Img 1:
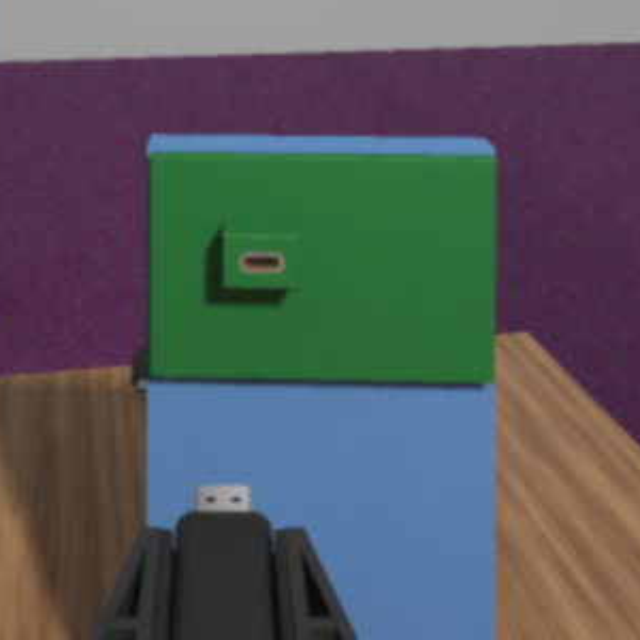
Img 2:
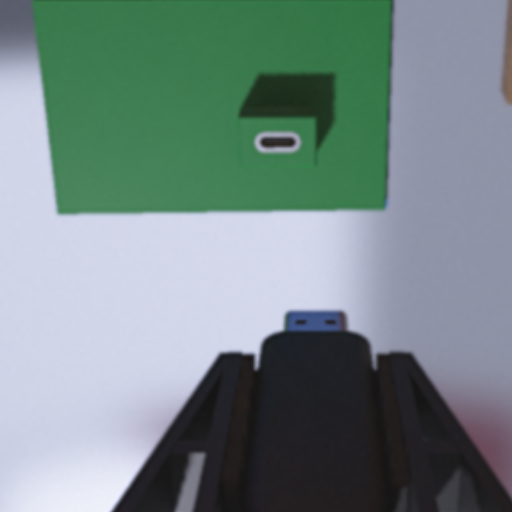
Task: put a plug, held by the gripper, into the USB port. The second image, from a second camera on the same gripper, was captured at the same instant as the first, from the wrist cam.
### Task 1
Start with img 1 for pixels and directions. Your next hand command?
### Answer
Tilt the plug's rear end 2.1° left, pivoting on its tip. Move the plug 6 mm right. Then slide it straight in.
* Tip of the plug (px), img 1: (223, 493)
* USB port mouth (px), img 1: (261, 262)
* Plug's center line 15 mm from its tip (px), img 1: (223, 572)
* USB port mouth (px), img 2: (277, 142)
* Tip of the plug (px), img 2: (315, 317)
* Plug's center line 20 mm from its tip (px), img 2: (315, 419)
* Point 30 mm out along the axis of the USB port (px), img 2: (275, 184)
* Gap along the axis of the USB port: 80 mm
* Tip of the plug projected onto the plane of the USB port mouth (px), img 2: (303, 143)
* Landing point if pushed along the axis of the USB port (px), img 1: (235, 260)

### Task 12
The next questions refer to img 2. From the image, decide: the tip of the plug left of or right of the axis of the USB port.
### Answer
Right

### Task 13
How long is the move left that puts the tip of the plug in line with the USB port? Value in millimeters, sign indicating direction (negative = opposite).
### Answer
6

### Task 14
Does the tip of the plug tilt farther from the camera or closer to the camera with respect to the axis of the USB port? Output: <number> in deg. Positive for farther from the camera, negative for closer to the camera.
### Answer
-0.2

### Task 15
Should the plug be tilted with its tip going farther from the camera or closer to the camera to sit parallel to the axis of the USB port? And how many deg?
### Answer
0.2° farther
